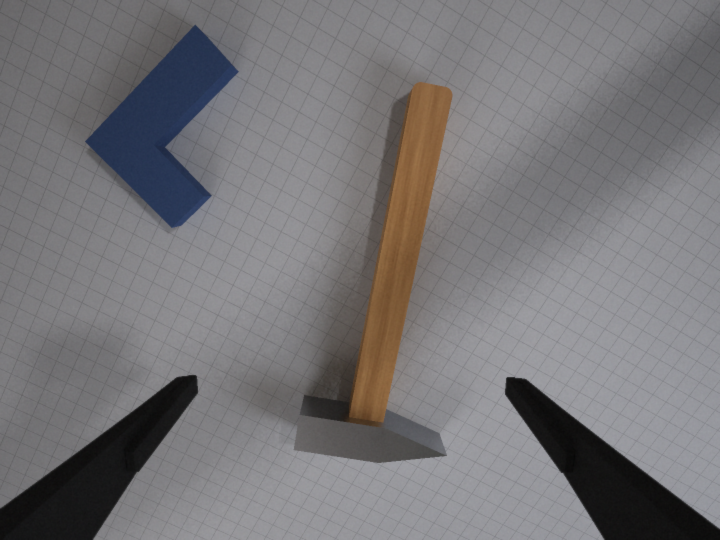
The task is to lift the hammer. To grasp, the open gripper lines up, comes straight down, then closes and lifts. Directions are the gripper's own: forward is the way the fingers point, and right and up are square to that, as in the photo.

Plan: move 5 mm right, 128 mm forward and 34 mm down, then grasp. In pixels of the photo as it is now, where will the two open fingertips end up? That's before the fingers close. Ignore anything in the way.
[291, 334] and [431, 335]

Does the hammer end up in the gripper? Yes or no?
Yes

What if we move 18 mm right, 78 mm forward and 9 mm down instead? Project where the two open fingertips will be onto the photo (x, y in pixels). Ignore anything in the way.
[302, 321] and [481, 323]

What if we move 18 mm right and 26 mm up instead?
[262, 289] and [582, 292]
